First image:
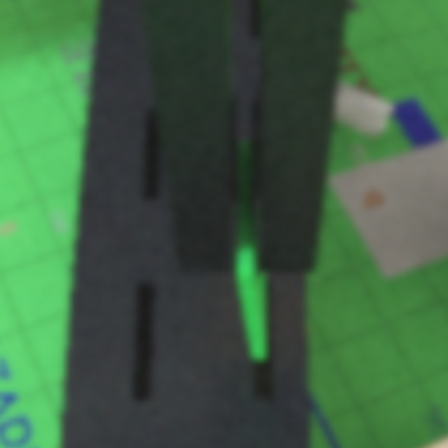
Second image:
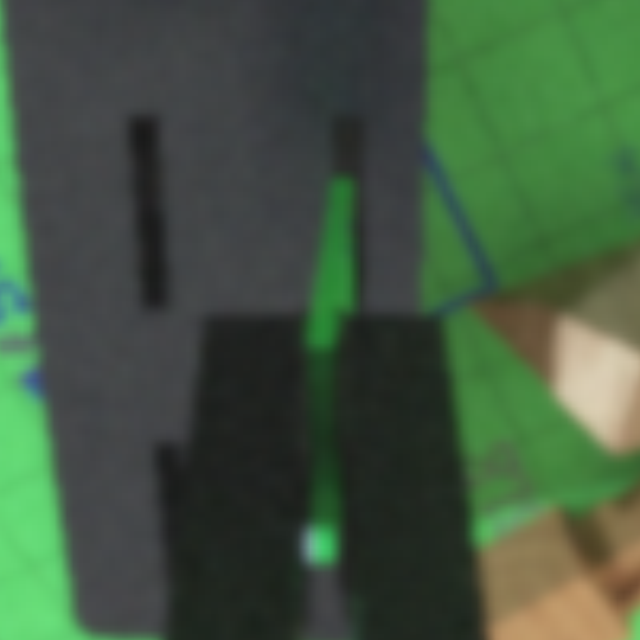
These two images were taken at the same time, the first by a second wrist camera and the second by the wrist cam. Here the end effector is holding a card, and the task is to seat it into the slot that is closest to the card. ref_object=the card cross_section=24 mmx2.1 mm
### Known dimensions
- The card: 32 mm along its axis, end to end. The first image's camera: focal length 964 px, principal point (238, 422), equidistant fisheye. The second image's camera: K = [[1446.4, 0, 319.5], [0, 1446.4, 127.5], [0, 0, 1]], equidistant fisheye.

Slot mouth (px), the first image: (262, 337)
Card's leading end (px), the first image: (258, 297)
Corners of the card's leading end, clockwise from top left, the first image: (252, 240), (263, 239), (265, 357), (253, 358)
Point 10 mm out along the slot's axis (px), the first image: (261, 314)
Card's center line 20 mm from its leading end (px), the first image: (250, 242)
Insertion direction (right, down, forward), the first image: [0.04, 0.33, 0.94]
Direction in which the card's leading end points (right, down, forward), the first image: [0.09, 0.33, 0.94]
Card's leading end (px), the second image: (343, 280)
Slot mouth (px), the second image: (348, 217)
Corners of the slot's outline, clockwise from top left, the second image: (331, 116), (364, 116), (363, 311), (333, 311)
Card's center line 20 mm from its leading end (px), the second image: (330, 383)
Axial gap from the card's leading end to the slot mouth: 16.1 mm
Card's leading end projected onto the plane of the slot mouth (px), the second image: (345, 212)
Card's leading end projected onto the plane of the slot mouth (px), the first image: (260, 334)

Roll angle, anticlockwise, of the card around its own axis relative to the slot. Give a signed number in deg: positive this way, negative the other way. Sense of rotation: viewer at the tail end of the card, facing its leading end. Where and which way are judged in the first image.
0

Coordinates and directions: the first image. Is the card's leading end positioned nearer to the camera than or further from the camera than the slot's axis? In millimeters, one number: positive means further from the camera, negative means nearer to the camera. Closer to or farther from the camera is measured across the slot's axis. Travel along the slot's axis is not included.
+0.7

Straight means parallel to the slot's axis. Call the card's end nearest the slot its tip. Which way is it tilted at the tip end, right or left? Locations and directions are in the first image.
right

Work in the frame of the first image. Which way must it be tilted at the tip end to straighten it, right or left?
left

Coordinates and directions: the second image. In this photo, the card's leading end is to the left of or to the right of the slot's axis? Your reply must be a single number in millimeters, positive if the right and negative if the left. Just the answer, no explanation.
-0.4

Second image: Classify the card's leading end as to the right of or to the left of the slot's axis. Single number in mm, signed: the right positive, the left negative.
-0.4
